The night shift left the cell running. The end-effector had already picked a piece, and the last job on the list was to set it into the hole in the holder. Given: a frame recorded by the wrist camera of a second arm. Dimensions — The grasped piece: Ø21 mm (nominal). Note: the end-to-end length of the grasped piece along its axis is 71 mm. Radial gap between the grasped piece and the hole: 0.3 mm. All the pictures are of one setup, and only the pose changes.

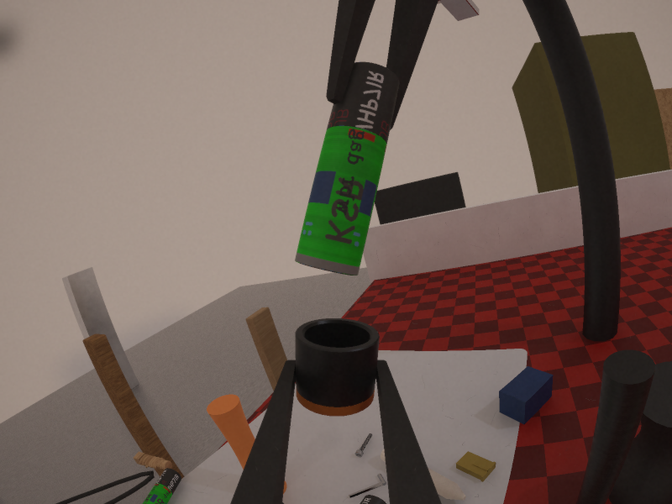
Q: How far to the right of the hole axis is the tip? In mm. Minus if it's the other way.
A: -4.4
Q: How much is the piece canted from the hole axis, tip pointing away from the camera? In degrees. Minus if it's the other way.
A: -9

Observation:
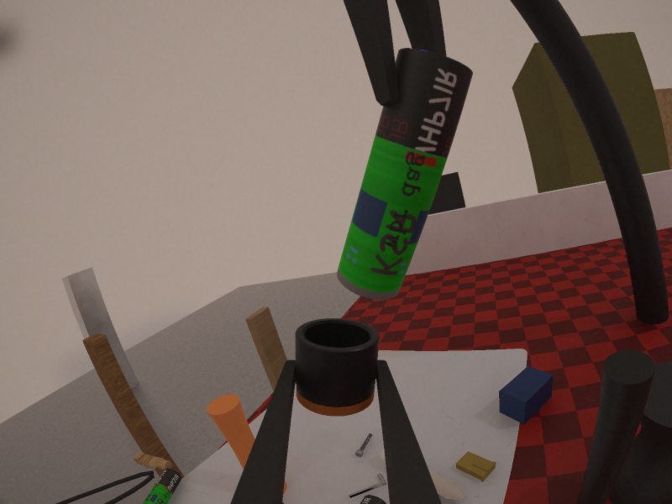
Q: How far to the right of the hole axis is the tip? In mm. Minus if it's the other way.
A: 9.1
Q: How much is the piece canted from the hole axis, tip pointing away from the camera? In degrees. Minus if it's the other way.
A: 16

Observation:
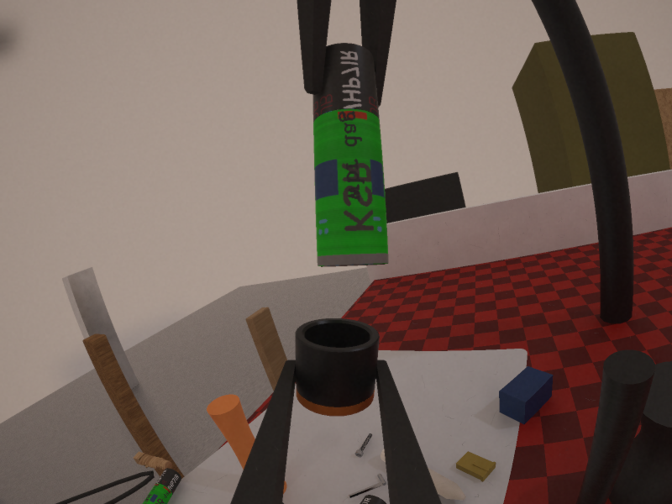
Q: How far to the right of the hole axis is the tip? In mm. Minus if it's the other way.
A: 4.0
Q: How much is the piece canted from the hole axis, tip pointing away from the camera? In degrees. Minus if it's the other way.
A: -11

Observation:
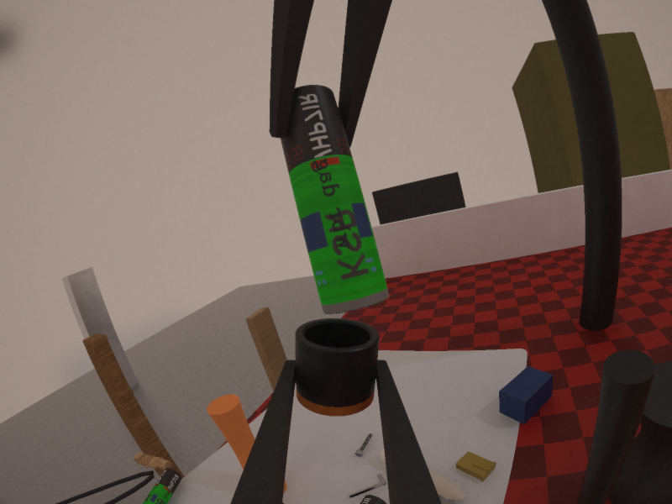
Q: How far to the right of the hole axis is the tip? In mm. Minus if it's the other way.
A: 5.7
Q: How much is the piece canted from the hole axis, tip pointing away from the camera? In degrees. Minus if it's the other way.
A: -10

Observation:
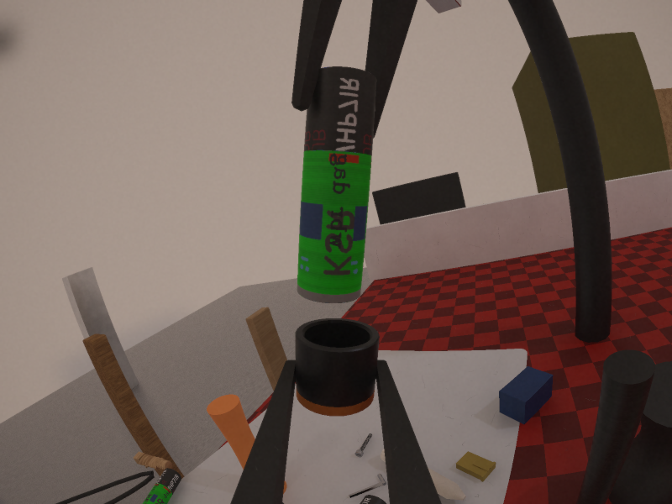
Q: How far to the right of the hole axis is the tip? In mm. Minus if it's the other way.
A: -3.3
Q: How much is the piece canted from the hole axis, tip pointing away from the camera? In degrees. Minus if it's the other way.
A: 4

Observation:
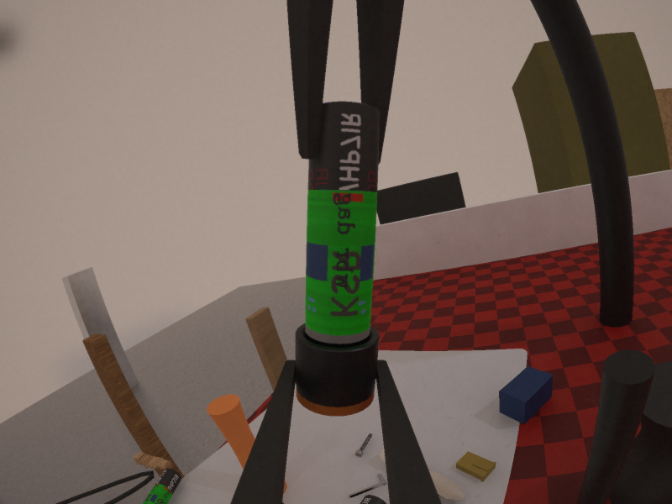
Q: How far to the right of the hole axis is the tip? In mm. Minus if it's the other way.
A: 0.0
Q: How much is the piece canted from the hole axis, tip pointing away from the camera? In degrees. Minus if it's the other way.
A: 0

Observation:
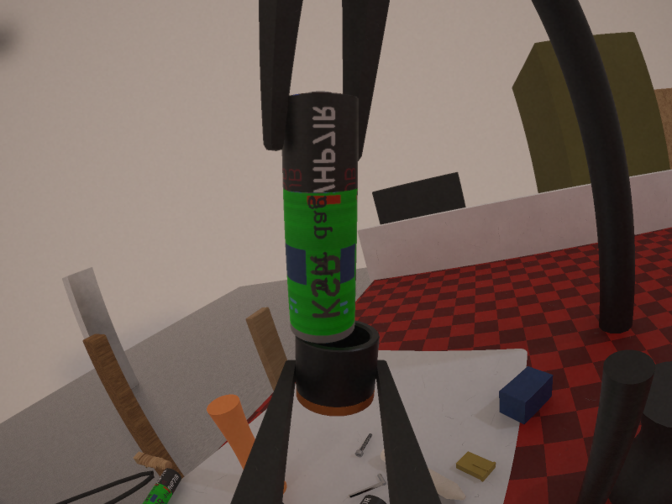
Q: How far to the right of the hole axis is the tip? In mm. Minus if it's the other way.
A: -4.9
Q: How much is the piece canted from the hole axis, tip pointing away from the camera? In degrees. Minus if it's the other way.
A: 10

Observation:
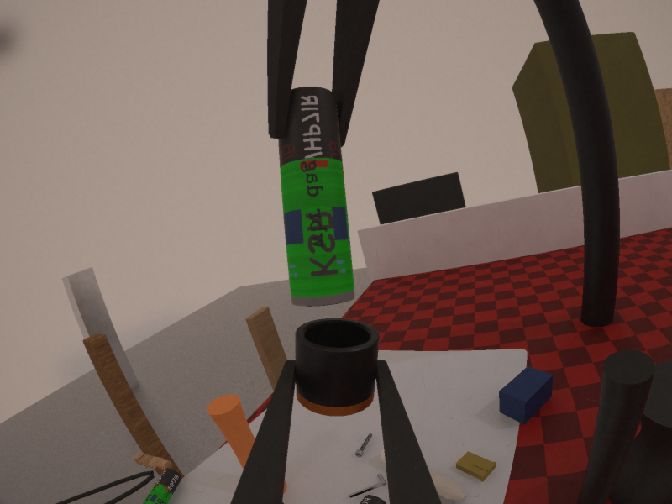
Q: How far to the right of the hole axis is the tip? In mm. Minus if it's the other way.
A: -4.9
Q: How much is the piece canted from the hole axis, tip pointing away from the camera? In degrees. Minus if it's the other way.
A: -9
